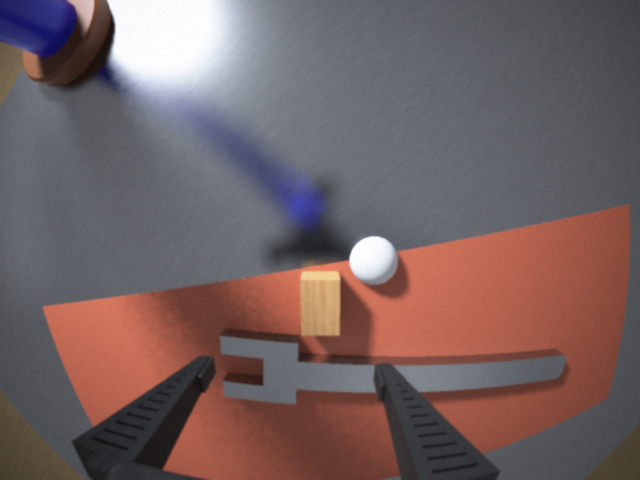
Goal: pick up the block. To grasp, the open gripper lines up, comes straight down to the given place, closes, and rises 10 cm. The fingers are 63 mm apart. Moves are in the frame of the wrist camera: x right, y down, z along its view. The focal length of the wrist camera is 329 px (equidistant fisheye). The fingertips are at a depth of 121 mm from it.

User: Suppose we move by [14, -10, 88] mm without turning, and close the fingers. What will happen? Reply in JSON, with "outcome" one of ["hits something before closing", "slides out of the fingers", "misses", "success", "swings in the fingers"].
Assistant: {"outcome": "success"}
